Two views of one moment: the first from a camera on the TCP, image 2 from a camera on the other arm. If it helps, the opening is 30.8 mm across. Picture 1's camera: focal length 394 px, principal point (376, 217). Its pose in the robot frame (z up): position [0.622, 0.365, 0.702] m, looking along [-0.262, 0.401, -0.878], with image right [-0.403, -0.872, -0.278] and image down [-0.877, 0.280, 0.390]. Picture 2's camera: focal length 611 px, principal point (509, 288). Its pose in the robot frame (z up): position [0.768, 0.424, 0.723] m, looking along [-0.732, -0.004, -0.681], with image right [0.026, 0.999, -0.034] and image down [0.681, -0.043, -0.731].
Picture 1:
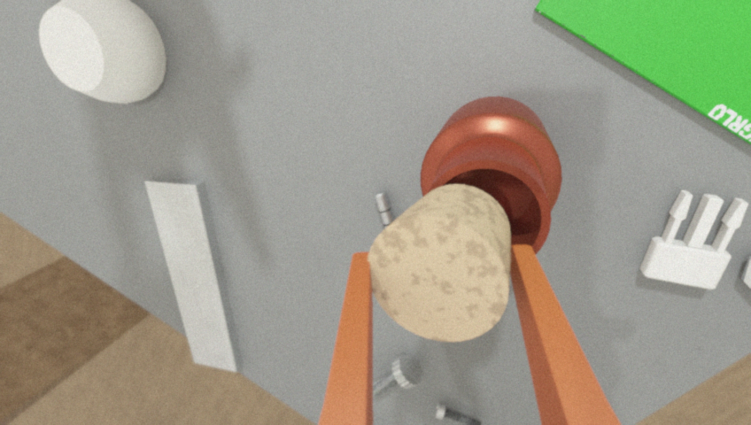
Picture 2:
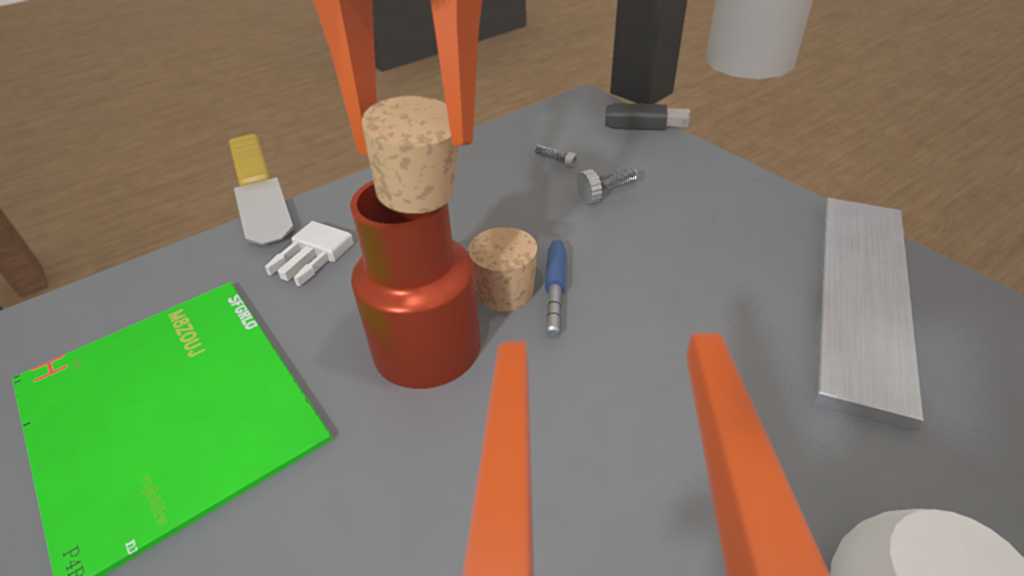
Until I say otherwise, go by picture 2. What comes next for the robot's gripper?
Tilt the gripped plug's tail end 5° left and 3° away from the camera, pivoting on its leading end. Shift the gripped plug 6.5 mm left and 1.9 mm away from the camera. Then slide it straight in.
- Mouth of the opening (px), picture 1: (483, 220)
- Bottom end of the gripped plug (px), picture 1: (458, 231)
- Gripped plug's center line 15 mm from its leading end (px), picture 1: (446, 255)
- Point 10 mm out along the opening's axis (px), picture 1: (482, 235)
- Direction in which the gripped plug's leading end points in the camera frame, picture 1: [0.38, -0.38, 0.84]
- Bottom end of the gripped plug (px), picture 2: (415, 189)
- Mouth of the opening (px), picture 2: (398, 198)
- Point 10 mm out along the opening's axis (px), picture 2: (394, 175)
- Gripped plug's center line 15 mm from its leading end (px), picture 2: (413, 153)
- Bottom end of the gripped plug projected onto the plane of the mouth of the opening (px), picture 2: (416, 199)
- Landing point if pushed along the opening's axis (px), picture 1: (460, 224)
